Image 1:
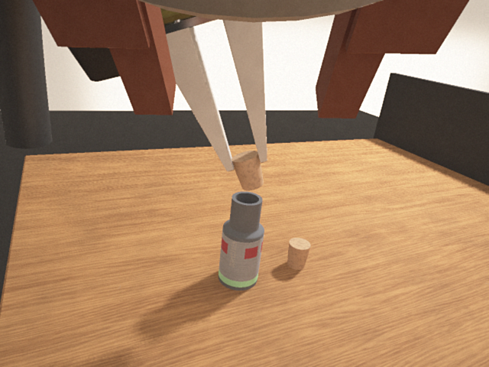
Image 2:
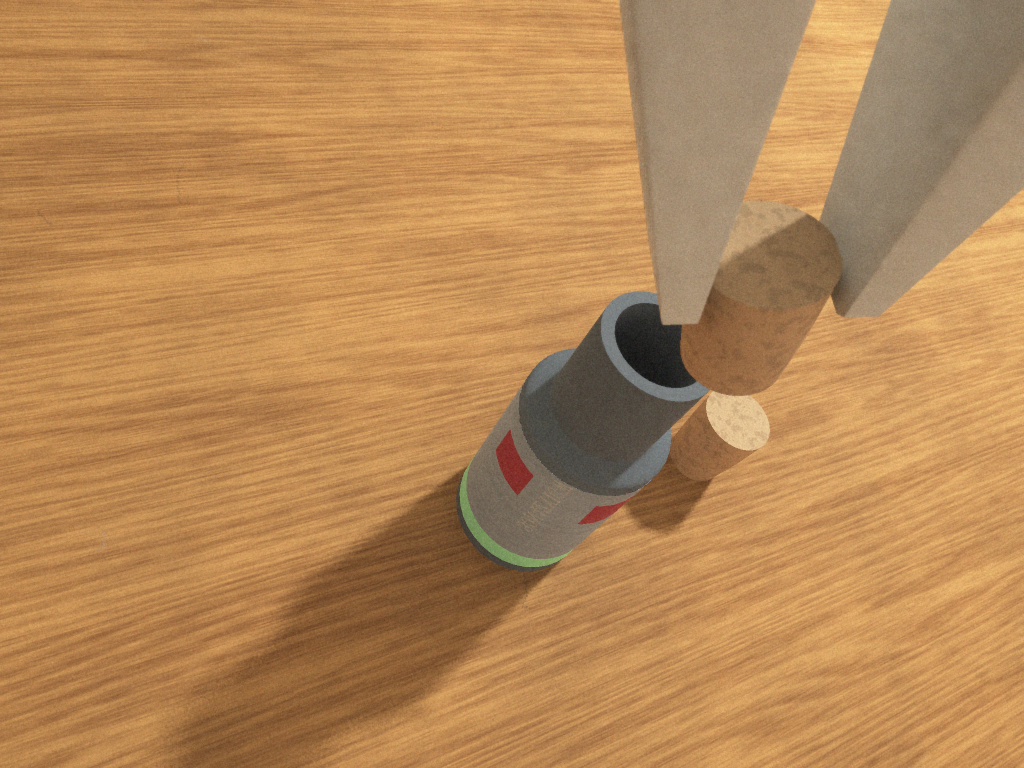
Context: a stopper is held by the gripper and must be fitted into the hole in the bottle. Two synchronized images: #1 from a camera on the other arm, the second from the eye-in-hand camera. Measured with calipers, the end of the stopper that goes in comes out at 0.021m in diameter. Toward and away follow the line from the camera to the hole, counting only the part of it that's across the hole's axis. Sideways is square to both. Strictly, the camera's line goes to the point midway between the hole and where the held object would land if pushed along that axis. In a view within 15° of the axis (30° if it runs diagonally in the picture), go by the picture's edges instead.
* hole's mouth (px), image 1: (247,198)
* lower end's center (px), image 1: (252,185)
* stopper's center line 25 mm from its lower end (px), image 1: (245,157)
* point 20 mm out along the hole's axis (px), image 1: (249,177)
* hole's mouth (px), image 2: (661,344)
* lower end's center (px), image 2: (731,352)
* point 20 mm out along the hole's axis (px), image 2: (711,285)
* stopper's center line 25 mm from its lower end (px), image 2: (764,259)
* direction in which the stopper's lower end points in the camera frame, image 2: [0.04, 0.55, 0.84]
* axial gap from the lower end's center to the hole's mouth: 19 mm
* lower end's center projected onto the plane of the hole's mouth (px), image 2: (678,405)
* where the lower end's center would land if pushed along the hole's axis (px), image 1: (250,205)

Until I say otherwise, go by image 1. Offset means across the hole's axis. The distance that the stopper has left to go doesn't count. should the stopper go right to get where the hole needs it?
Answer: no

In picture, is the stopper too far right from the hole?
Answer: Yes

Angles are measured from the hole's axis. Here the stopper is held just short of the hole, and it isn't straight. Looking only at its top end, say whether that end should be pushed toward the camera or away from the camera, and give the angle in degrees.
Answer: Away from the camera, 2°

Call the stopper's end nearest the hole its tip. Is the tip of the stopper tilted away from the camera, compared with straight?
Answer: Yes

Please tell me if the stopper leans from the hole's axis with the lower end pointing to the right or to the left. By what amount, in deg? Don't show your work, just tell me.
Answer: right, 21 degrees

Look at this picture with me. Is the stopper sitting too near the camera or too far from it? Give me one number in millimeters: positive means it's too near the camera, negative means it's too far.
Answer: +14 mm

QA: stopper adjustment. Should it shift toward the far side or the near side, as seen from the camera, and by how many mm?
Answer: Far side, 14 mm

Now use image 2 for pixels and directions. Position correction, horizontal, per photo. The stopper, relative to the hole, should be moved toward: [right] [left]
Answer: Left
